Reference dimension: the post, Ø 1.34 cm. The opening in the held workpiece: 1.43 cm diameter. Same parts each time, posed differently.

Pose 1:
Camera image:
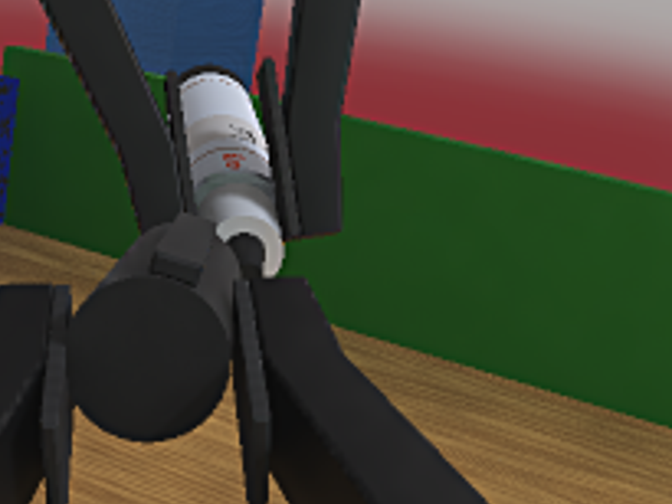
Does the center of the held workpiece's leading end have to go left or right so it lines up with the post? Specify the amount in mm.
Right, 9.7 mm

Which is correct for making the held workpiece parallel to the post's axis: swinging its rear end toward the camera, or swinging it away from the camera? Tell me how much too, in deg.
Away, 14°

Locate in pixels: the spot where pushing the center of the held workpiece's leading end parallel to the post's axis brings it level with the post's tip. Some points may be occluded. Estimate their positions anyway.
[179, 276]

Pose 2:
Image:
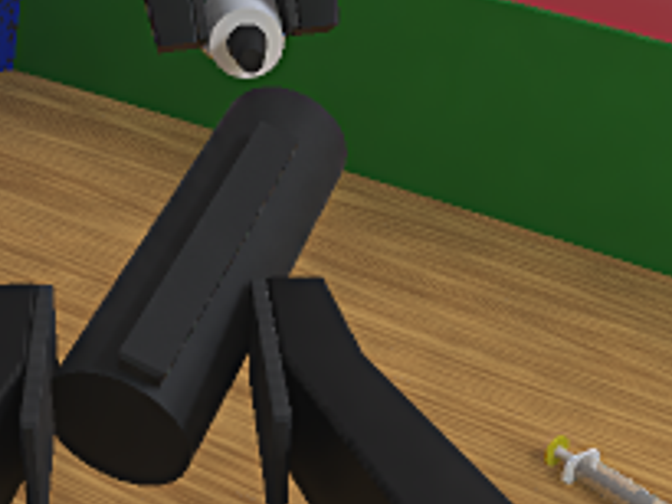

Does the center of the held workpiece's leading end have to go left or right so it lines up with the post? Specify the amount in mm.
Left, 1.7 mm

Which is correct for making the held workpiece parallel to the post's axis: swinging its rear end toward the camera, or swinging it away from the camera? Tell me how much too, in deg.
Toward, 9°

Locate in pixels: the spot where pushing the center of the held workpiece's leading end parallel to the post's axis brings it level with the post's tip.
[262, 60]

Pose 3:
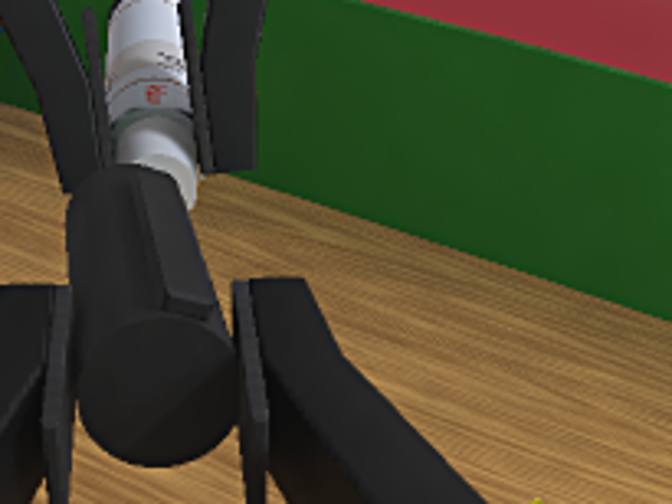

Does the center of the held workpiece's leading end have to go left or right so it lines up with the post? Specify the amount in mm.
Right, 4.6 mm

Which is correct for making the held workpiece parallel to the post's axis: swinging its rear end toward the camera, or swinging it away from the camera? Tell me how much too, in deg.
Away, 6°

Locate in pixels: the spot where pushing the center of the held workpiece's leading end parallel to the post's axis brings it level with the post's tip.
[126, 202]

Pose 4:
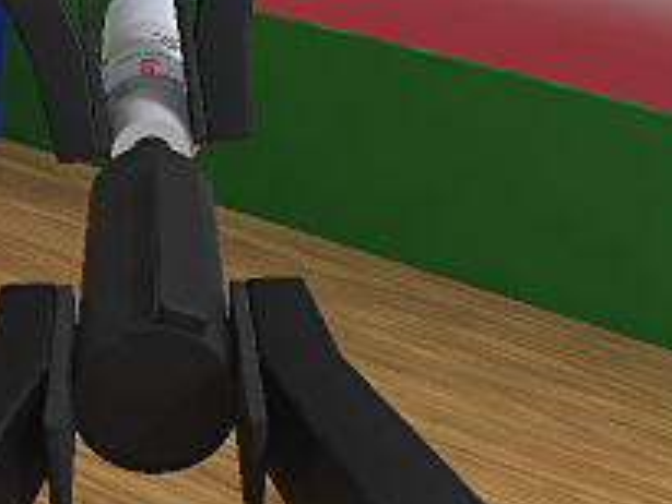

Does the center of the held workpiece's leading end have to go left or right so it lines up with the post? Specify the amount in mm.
Right, 0.2 mm

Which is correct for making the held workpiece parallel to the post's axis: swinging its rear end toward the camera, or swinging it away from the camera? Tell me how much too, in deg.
0°

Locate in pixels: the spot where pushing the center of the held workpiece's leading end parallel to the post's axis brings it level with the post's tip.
[150, 178]

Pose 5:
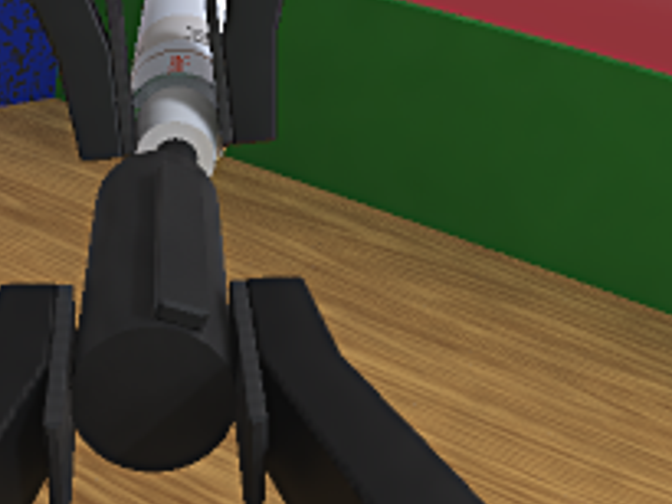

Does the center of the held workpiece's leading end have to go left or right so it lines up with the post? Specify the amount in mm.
Right, 2.1 mm

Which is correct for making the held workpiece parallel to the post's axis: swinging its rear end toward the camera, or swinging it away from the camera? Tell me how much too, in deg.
Away, 3°

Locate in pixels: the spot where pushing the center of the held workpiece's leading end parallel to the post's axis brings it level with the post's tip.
[159, 187]

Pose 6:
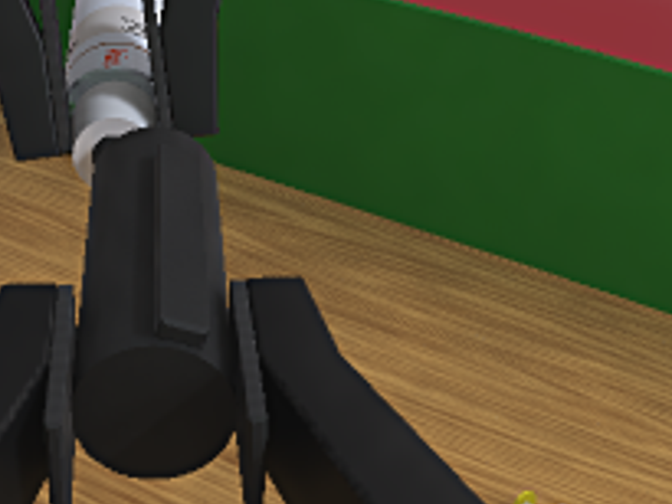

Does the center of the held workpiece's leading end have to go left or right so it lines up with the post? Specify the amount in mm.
Left, 5.7 mm

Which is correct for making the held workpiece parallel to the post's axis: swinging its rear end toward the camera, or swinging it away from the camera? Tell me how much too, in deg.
Toward, 3°

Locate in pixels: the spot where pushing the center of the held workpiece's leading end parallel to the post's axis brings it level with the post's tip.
[154, 180]

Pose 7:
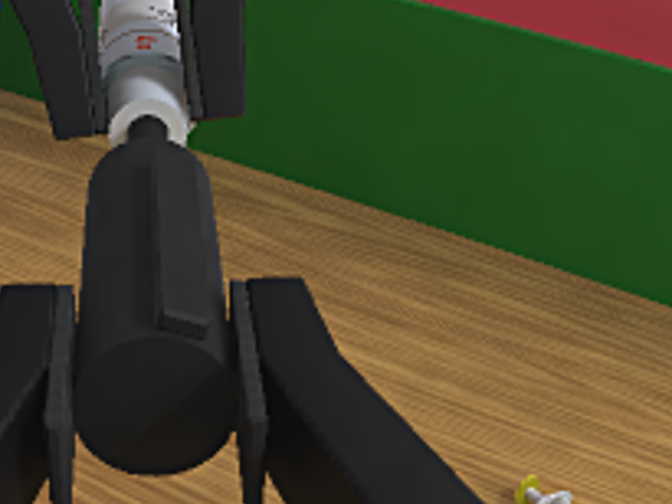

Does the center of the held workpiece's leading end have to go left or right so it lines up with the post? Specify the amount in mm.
0.0 mm

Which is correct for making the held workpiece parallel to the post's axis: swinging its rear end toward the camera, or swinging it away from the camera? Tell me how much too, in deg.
0°

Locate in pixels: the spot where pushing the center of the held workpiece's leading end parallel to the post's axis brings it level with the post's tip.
[148, 158]
